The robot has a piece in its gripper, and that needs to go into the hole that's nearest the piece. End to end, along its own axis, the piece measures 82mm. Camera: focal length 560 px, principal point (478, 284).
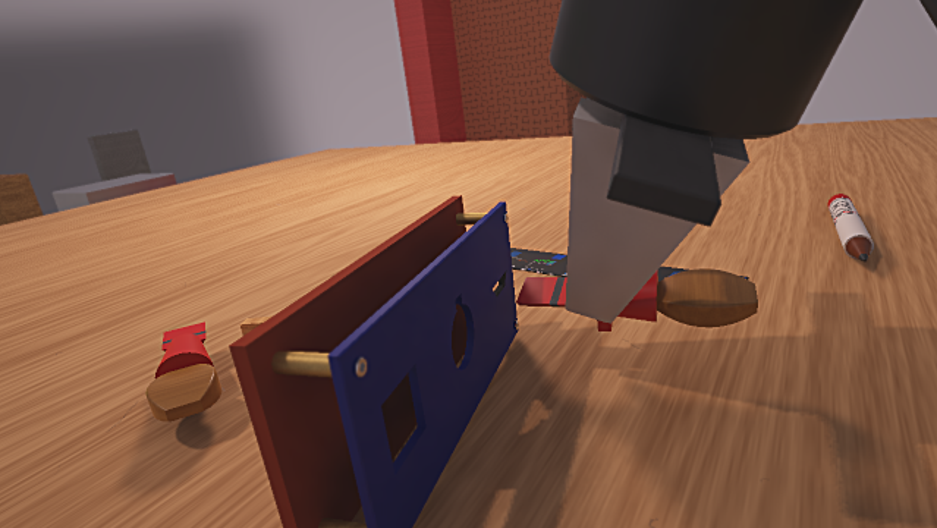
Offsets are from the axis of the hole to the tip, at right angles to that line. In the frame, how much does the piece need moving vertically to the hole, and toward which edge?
3 mm, toward the top edge

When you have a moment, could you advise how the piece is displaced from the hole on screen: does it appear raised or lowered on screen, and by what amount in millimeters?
Lowered, 3 mm
